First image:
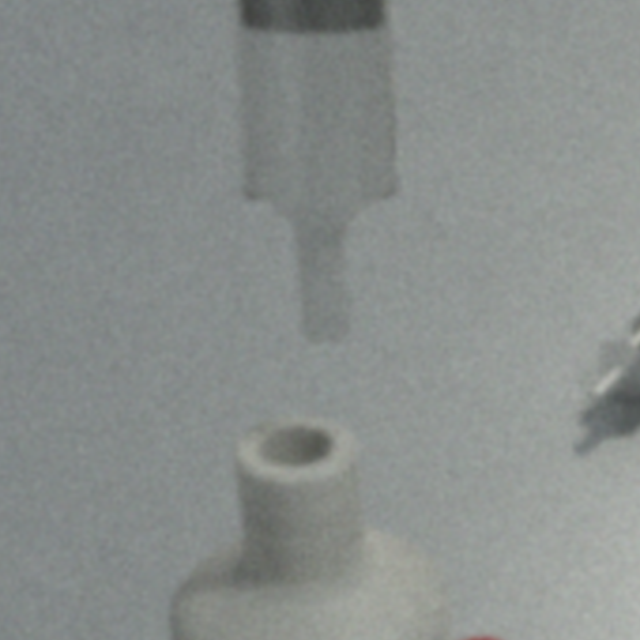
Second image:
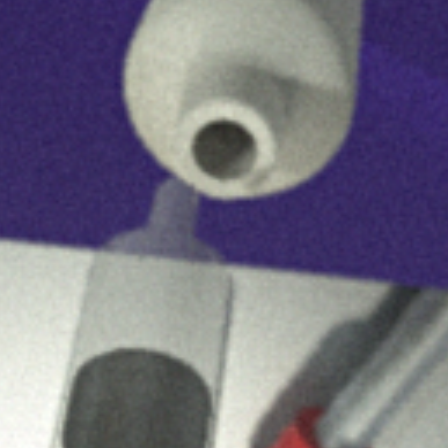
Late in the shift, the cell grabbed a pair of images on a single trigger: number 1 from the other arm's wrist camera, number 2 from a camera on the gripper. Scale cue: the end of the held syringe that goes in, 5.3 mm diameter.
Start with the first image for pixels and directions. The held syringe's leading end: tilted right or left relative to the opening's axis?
Left
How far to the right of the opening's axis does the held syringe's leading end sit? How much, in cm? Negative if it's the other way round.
0.37
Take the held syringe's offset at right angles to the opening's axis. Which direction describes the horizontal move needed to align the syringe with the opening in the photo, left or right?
Left
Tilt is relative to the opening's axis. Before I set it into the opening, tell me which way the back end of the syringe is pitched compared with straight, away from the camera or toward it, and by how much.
Away from the camera by 15°
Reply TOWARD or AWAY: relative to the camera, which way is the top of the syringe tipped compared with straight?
AWAY
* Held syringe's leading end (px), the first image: (325, 337)
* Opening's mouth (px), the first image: (295, 446)
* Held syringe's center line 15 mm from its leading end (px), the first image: (319, 182)
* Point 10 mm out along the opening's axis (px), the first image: (287, 358)
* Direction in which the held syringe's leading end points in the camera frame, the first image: [-0.03, 0.95, 0.31]
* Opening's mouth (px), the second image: (224, 150)
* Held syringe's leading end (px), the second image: (177, 193)
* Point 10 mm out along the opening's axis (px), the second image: (215, 185)
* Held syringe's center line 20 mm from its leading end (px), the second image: (154, 324)
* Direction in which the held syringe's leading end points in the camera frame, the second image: [0.02, -0.72, 0.70]
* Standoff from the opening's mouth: 1.24 cm
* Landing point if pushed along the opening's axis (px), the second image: (191, 149)
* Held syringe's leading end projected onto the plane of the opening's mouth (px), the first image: (334, 446)
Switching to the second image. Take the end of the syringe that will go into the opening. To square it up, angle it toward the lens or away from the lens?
Away from the lens
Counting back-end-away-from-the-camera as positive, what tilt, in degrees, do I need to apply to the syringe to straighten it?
-15 degrees
